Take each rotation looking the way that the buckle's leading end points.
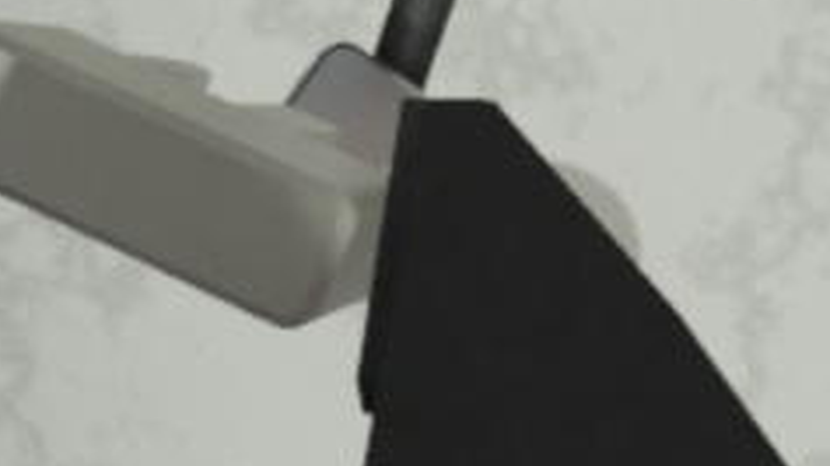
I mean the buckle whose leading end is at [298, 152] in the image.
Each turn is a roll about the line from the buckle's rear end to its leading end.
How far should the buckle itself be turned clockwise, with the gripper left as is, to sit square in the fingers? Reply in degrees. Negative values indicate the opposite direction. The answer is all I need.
-22
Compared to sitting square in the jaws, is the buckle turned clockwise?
Yes
